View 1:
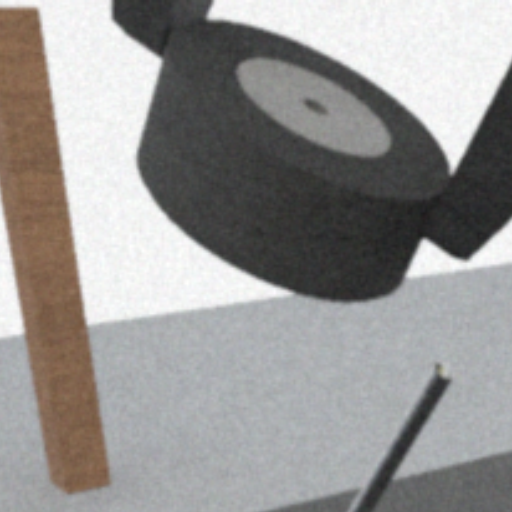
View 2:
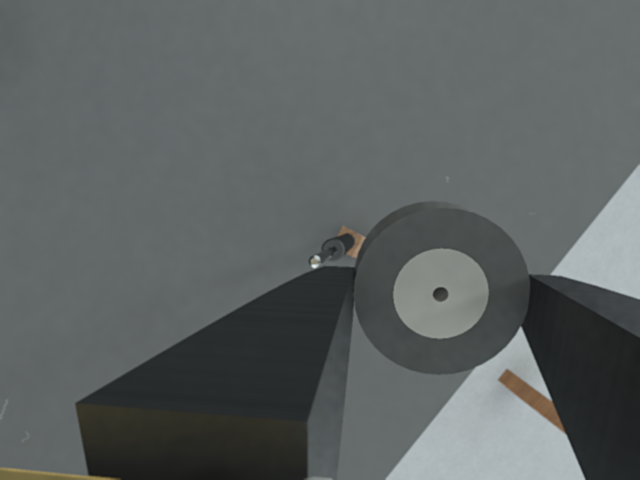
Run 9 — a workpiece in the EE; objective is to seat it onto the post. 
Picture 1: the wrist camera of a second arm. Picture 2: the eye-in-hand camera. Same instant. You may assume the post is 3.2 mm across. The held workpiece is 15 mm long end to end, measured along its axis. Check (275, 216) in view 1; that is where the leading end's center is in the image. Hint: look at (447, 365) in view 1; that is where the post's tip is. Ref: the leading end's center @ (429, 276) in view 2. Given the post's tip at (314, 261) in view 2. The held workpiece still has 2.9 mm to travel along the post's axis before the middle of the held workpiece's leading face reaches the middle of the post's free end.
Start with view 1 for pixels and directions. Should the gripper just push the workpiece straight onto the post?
No. Swing the workpiece's tail end 8.7 deg nearer to the camera, pivoting on its leading end. Shift the workpiece 28.8 mm to the right and 5.5 mm nearer to the camera. Then push it straight on.
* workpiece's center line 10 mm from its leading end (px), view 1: (301, 144)
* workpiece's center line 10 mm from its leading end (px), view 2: (436, 287)
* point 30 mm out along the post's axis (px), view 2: (293, 274)
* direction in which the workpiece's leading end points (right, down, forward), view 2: [0.07, -0.20, 0.98]
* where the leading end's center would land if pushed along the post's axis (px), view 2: (428, 275)
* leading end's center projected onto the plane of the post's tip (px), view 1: (267, 234)
